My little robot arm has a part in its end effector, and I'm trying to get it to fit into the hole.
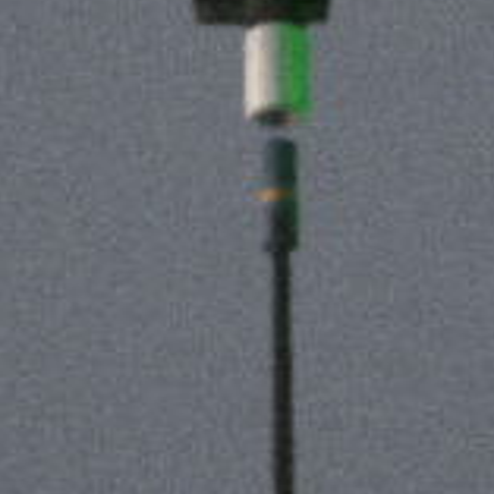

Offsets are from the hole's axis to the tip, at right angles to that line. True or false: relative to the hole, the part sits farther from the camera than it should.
True
